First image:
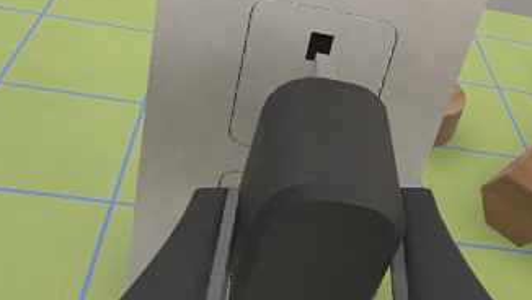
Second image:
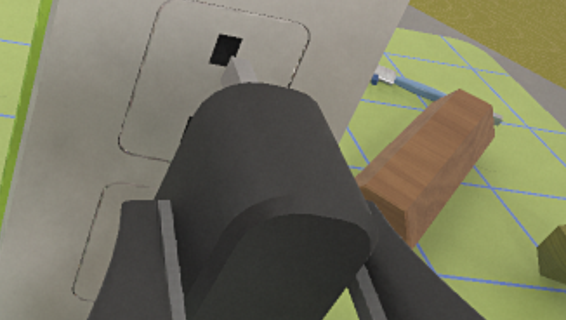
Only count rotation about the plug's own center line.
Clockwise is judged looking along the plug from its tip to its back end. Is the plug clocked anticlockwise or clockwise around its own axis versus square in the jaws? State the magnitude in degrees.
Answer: 16 deg anticlockwise
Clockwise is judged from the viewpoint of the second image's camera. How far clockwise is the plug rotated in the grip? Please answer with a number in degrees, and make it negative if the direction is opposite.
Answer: 16
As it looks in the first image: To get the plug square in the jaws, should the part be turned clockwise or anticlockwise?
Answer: Anticlockwise
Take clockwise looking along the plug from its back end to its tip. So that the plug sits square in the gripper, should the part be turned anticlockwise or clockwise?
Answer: Anticlockwise
